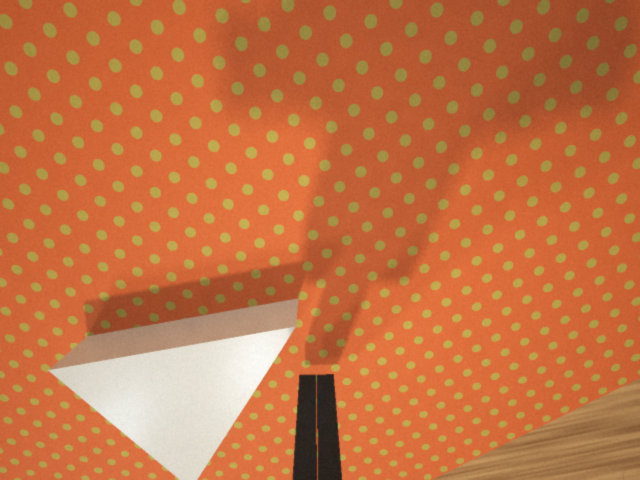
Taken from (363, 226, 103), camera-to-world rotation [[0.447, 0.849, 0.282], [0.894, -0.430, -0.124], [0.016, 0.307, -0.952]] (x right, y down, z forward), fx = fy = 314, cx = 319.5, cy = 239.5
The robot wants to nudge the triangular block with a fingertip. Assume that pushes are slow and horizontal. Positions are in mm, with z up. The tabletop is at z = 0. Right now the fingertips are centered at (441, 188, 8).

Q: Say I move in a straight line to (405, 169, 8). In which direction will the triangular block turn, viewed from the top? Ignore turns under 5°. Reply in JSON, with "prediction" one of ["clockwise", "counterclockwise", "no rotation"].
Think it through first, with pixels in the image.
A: The push goes from (316, 383) to (223, 328).
In the image, it goes mostly left.
The center of mass is at (188, 381).
The push's line passes above the center of mass.
Pushing left, above the center of mass, turns it counterclockwise.
Answer: {"prediction": "counterclockwise"}

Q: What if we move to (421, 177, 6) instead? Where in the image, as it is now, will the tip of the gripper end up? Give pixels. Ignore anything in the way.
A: (267, 352)
